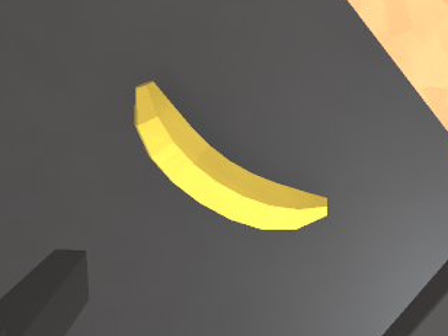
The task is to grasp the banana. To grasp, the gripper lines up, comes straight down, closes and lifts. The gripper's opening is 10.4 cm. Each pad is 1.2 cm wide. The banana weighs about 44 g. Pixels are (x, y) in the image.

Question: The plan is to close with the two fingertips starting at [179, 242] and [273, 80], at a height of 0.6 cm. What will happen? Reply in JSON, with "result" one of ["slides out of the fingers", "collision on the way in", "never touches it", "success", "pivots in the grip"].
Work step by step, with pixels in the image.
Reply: Way in: clear.
The fingers overlap it by 1.9 cm from their tips.
Width at the pads: 2.8 cm
Once gripped, the pads press on it head-on.
Weight: about 44 g
Center of mass: [219, 174], 0.4 cm horizontally from the middle of where it's gripped
The pads can hold that.
Answer: {"result": "success"}
